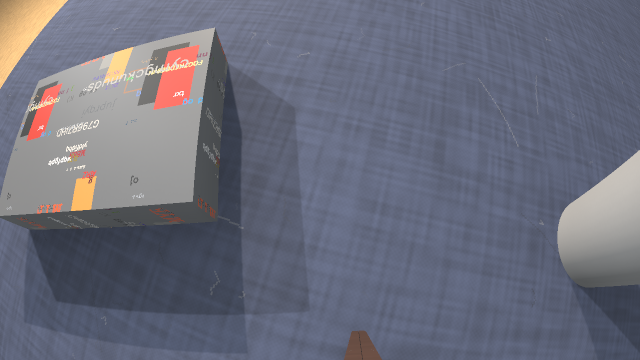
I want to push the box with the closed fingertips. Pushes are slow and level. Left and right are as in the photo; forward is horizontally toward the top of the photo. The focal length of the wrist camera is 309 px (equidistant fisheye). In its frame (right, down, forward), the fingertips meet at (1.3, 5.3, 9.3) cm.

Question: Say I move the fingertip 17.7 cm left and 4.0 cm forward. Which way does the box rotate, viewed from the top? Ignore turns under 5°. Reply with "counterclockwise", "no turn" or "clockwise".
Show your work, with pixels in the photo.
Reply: The push goes from (357, 338) to (20, 211).
In the photo, it goes mostly left.
The center of mass is at (100, 134). Projected to the push's height, it's at (106, 139).
The push's line passes below the center of mass.
Pushing left, below the center of mass, turns it clockwise.
Answer: clockwise
